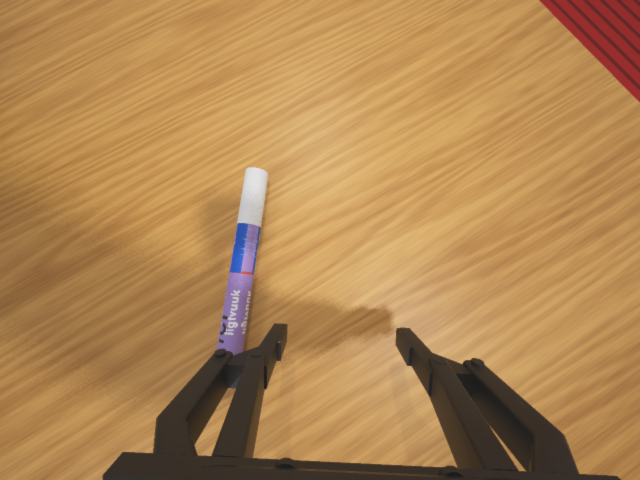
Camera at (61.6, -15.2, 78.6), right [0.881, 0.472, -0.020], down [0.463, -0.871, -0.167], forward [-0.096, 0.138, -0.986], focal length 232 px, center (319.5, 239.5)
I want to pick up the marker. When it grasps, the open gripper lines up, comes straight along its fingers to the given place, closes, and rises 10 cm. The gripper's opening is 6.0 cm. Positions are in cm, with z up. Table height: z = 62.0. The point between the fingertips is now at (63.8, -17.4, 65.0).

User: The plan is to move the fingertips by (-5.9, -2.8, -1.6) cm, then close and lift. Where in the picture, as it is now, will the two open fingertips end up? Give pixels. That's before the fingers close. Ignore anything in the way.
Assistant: (189, 321) and (283, 324)

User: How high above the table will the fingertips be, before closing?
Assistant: 1.4 cm

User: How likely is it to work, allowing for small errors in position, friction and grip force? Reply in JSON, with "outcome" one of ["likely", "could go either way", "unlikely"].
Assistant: {"outcome": "could go either way"}

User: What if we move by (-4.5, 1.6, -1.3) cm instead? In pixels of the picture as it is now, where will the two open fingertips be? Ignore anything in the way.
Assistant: (241, 269) and (335, 271)
